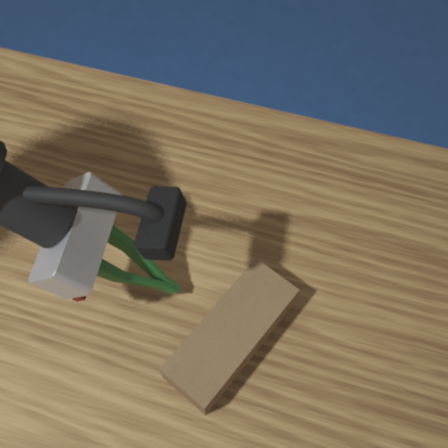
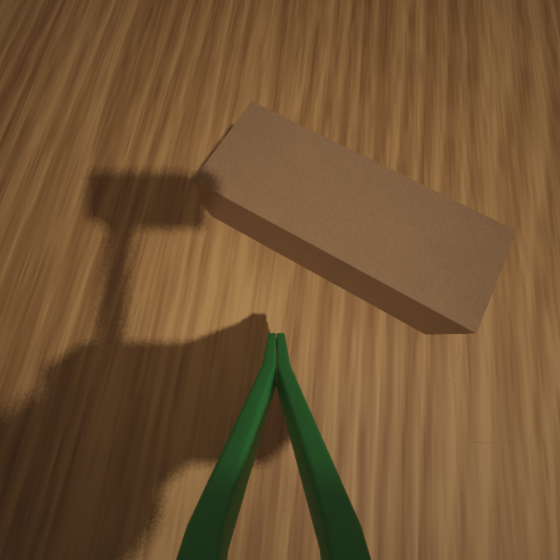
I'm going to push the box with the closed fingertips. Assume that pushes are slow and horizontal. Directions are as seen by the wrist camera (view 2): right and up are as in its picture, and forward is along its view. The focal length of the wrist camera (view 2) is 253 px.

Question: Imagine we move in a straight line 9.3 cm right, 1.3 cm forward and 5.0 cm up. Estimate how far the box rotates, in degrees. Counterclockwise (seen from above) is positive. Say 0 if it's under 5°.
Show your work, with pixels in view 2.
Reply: The push goes from [276, 344] to [440, 250].
In view 2, it goes mostly right.
The center of mass is at [342, 222].
The push's line passes below the center of mass.
Pushing right, below the center of mass, turns it counterclockwise.
Answer: 28
